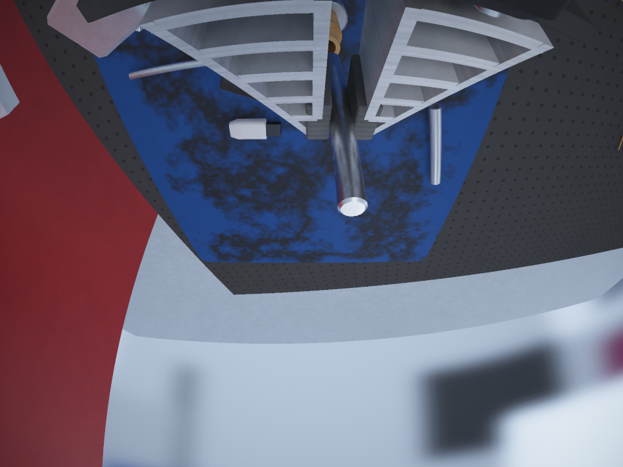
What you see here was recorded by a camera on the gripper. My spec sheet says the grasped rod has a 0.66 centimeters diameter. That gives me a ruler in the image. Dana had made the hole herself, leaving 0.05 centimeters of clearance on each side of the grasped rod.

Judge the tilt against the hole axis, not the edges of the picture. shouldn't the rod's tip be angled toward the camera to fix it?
no

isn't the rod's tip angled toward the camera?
yes

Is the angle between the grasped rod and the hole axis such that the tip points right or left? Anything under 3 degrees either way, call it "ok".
ok

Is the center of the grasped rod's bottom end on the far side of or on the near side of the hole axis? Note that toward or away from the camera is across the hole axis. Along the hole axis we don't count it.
far side
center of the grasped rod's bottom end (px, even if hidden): (331, 59)
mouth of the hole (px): (326, 48)
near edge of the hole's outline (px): (325, 40)
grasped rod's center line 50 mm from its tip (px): (343, 135)
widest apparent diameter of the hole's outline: 18 px
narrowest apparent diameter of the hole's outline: 16 px
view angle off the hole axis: 19 degrees
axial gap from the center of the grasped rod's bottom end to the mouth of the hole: 10.3 mm
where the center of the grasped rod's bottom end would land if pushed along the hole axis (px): (330, 50)
